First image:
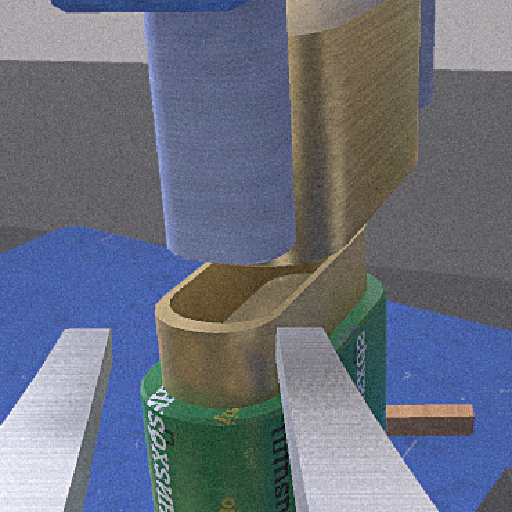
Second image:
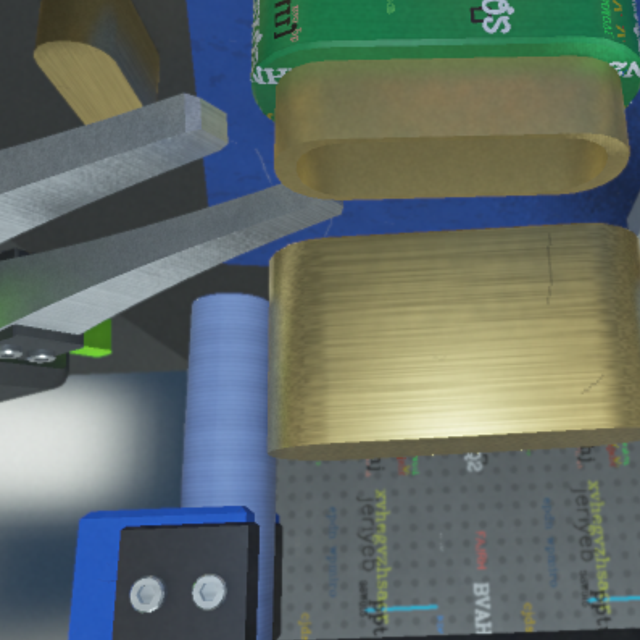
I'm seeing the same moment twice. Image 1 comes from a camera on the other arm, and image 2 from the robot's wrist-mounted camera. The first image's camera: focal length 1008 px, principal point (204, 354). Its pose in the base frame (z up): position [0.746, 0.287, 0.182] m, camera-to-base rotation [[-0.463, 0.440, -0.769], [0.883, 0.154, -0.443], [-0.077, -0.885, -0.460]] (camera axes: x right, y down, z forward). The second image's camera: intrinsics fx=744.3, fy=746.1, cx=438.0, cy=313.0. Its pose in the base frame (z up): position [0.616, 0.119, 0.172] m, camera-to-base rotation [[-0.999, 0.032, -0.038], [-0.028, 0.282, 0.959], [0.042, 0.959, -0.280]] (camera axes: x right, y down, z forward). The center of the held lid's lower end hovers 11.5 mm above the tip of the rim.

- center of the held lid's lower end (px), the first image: (309, 198)
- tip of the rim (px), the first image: (268, 261)
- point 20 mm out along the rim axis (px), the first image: (262, 141)
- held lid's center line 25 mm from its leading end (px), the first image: (305, 31)
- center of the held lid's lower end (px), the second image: (454, 258)
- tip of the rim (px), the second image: (452, 169)
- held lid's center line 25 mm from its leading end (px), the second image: (464, 417)
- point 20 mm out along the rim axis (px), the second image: (459, 295)
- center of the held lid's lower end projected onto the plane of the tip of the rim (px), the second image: (450, 191)
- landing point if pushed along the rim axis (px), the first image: (311, 267)
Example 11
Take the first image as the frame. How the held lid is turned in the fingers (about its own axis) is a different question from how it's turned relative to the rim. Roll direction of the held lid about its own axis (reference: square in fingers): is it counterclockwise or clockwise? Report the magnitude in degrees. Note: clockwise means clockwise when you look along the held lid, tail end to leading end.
0°
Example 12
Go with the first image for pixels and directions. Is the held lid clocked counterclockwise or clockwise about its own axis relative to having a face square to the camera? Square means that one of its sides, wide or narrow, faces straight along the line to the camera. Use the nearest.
clockwise
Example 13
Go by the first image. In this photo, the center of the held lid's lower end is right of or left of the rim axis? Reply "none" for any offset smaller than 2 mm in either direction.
right
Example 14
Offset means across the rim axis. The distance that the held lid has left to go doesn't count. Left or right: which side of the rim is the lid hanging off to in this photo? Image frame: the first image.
right
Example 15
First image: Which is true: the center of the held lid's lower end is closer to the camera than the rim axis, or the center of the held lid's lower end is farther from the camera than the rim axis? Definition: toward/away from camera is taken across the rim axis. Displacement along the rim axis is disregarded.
closer
